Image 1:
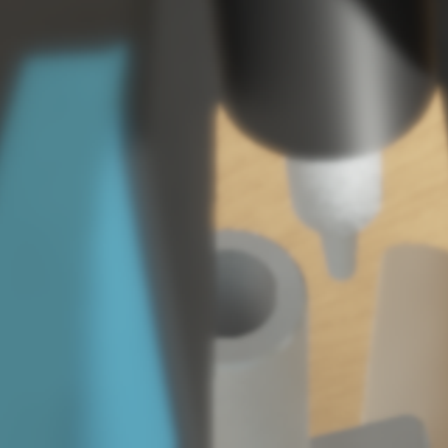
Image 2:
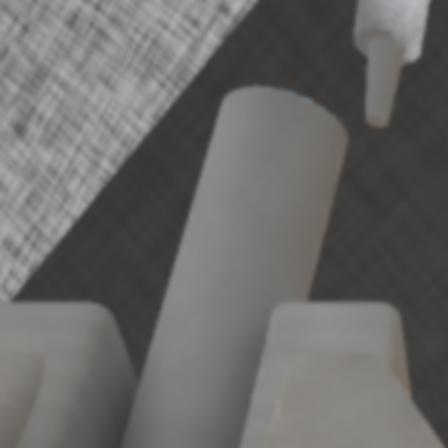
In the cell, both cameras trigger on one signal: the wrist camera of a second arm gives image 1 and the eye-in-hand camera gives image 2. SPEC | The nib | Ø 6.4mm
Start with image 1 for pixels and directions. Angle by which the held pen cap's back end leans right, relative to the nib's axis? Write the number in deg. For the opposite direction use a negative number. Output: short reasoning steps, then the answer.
Leading end at (226, 292)
10 mm back along its center line: (230, 395)
If it were straight, that would be at (240, 383)
The difference has a component of 10.5 px left
At about 14.4 px/mm, that's 10.5 / 14.4 = 0.7 mm
Its back end leans asin(0.7 / 10) = 4° that way, so its leading end points right
Final answer: -4
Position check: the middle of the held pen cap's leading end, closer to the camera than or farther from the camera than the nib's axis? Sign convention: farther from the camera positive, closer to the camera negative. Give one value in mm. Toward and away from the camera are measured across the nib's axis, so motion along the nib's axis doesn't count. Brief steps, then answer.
Image 1: leading end at (226, 292), nib at (341, 267)
Image 2: leading end at (286, 121), nib at (376, 121)
Let g be the gap along the axis, d the offset away from image 1's camera, and s the offset to the right in image 1
s ≈ -7.8 mm
In image 1 it looks 1.1 mm out along the axis: 0.58 g - 0.82 d - 0.06 s = 1.1
In image 2 it looks 1.4 mm out along the axis: 0.9 g + 0.41 d - 0.11 s = 1.4
Solving: g = 0.7 mm, d = -0.3 mm
Final answer: -0.3
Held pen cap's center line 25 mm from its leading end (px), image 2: (212, 392)
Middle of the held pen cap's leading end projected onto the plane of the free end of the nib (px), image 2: (287, 113)
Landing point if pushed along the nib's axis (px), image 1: (225, 285)
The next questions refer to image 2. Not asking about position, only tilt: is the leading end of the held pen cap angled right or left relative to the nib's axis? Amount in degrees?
Right, 5 degrees
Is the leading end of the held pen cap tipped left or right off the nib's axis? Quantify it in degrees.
Right, 5 degrees
